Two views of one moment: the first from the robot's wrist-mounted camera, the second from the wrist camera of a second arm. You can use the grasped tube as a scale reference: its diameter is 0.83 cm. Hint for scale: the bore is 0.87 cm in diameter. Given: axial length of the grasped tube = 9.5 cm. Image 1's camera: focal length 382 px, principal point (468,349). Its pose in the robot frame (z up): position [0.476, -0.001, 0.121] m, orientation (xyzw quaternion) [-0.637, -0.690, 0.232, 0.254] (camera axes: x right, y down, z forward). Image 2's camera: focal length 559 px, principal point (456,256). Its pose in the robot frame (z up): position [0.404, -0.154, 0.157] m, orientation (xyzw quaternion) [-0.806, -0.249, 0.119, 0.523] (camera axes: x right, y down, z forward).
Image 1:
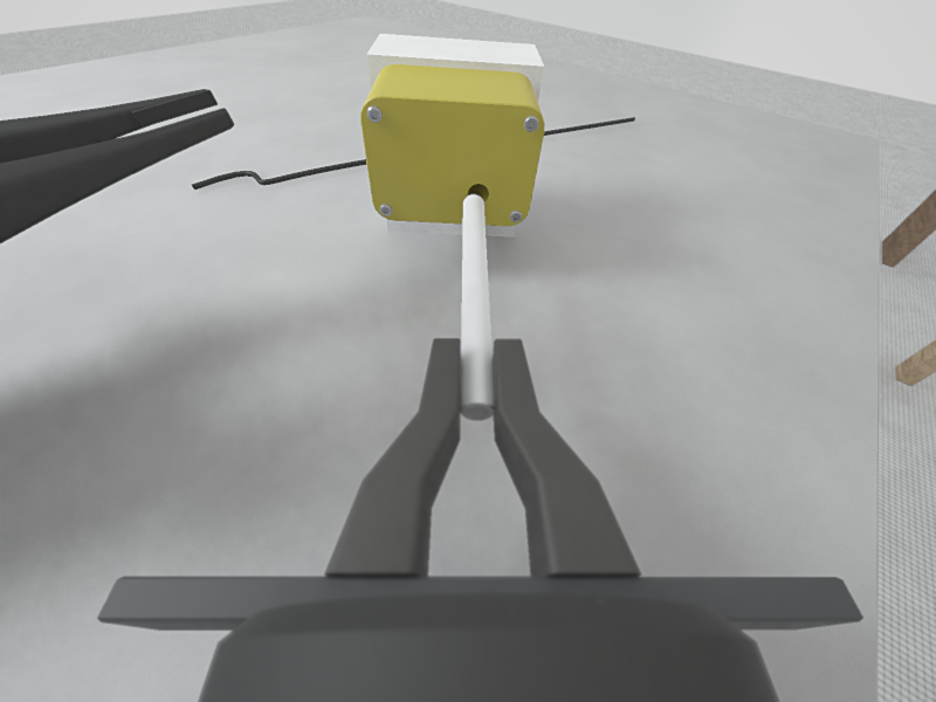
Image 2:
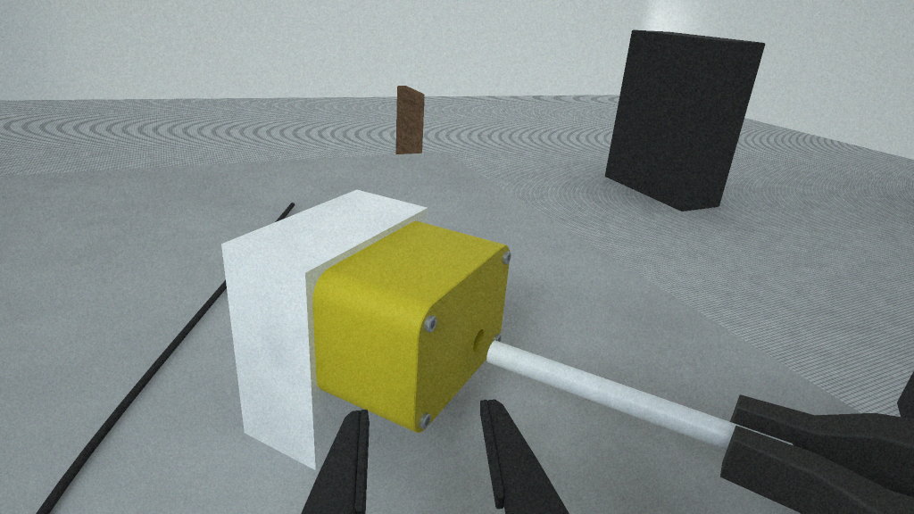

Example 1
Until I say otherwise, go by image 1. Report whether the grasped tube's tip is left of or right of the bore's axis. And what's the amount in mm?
Left, 2.0 mm
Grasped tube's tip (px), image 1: (473,204)
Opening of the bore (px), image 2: (478,340)
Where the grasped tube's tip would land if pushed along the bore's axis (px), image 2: (476,345)
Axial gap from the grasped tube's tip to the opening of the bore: 6.2 mm
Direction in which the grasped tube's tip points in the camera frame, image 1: [0.00, -0.76, 0.64]
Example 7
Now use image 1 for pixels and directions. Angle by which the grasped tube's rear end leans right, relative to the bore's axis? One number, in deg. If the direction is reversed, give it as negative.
0
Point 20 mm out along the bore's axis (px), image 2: (530,358)
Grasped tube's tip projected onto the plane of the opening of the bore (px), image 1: (473,196)
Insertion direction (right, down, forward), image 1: [0.00, -0.76, 0.64]
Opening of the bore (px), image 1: (478,194)
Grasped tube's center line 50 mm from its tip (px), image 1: (475,287)
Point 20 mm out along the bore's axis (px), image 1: (479,221)
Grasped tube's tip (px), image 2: (491,351)
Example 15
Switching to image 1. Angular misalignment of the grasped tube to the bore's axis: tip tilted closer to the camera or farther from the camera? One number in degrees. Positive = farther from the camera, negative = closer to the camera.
0
